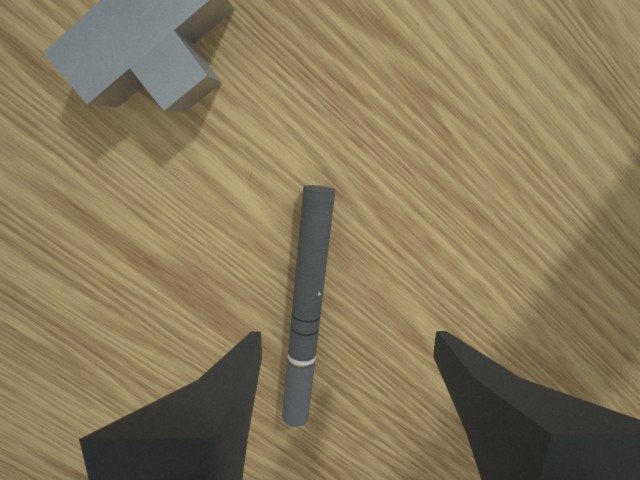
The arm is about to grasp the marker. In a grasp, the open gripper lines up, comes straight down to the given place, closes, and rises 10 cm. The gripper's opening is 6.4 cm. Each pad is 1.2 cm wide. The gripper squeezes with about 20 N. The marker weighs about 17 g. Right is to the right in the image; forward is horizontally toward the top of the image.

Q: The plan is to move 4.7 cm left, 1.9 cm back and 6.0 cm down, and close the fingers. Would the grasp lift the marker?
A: No.

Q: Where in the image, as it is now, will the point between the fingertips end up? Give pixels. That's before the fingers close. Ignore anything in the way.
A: (250, 310)

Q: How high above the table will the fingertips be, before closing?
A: 1.0 cm
